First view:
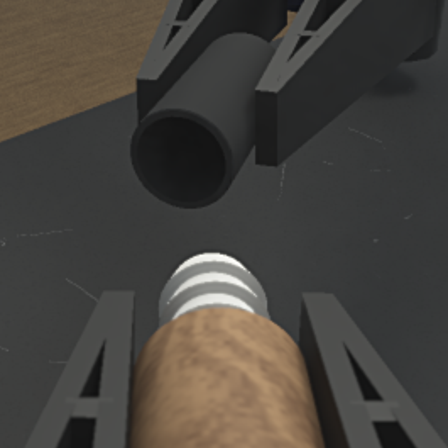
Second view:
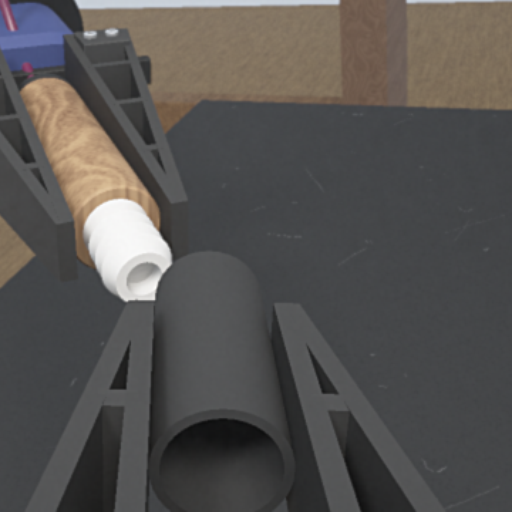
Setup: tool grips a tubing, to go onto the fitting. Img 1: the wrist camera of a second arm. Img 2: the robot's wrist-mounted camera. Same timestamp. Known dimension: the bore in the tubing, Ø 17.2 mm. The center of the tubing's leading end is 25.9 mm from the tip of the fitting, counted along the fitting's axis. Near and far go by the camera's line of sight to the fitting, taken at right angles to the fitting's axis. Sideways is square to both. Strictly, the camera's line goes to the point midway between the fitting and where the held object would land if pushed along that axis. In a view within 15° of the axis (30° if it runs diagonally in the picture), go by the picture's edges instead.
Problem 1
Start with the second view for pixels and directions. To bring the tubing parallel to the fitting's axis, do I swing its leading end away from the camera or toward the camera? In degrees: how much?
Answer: Toward, 12°
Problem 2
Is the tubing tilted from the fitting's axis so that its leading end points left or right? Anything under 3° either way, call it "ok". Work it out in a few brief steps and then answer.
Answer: Leading end at [207, 297]
30 mm back along its center line: [216, 404]
If it were straight, that would be at [281, 404]
The difference has a component of 54.8 px left
At about 6.52 px/mm, that's 54.8 / 6.52 = 8.4 mm
Its tail end leans asin(8.4 / 30) = 16° that way, so its leading end points right
So: Right
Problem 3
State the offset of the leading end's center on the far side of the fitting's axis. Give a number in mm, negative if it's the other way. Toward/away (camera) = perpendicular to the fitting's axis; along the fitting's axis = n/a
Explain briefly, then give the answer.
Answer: The second view: leading end at [207, 297], fitting at [144, 278]
The first view: leading end at [180, 160], fitting at [211, 289]
Let g be the gap along the axis, d the offset away from the second view's camera, and s the offset to the right in the second view
s ≈ 8.9 mm
In the second view it looks 9.2 mm out along the axis: 0.6 g + 0.8 d - 0.03 s = 9.2
In the first view it looks 23.2 mm out along the axis: 0.53 g - 0.72 d + 0.45 s = 23.2
Solving: g = 25.9 mm, d = -7.6 mm
So: -7.6
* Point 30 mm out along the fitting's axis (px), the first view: [203, 203]
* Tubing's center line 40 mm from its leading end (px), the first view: [239, 81]
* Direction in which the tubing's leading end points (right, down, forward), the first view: [-0.35, 0.33, -0.88]
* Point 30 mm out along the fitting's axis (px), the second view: [193, 363]
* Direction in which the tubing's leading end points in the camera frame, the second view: [0.01, -0.30, 0.95]
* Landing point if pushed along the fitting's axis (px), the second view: [163, 232]
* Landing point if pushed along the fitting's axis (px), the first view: [183, 229]
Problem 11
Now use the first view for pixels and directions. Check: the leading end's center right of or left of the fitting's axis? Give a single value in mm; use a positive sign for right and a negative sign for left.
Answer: -3.7
